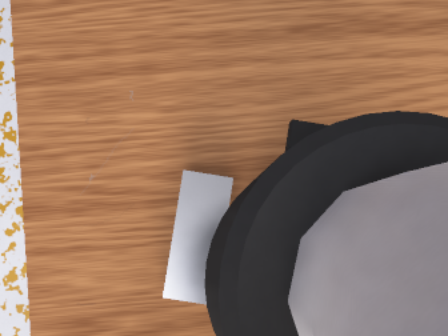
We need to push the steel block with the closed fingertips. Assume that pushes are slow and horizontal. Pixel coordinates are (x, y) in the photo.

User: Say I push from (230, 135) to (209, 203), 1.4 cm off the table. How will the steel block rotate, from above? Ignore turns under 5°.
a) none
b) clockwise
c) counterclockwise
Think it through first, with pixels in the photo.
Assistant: In the photo, it goes mostly down.
The center of mass is at (196, 238).
The push's line passes through the center of mass.
Pushing down, through the center of mass, slides it with almost no turn.
Answer: a
